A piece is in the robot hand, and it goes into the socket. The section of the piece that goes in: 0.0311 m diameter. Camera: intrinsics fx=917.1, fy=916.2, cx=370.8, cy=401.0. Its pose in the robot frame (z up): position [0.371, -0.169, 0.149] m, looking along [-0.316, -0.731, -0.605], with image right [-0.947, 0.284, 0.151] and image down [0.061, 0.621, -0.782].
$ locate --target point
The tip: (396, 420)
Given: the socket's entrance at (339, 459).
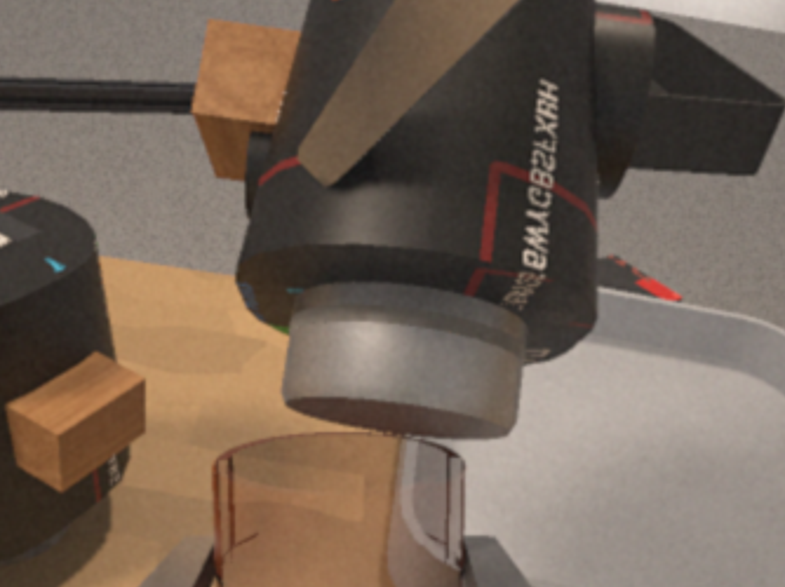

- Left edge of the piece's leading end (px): (285, 405)
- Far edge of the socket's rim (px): (342, 434)
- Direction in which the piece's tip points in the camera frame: [-0.14, 0.98, -0.16]
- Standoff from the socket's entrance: 8.1 mm
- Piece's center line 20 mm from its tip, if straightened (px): (397, 266)
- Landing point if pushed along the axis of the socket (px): (396, 479)
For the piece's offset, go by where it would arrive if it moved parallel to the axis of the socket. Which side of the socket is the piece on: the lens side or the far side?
the lens side
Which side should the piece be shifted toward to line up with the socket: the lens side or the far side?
the far side
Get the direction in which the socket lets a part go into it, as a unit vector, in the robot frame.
[0.00, 0.47, -0.88]
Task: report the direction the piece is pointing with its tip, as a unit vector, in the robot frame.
[0.24, 0.68, -0.69]
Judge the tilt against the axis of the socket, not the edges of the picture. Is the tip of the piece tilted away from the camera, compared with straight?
No
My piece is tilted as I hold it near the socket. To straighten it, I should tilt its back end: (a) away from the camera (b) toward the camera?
b
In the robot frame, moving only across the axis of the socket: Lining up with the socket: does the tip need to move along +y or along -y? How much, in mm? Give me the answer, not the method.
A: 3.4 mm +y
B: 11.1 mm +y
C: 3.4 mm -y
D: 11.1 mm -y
D
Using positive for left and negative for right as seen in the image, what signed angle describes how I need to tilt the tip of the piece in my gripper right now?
-8°
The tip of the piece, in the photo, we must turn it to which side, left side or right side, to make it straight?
right
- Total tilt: 22°
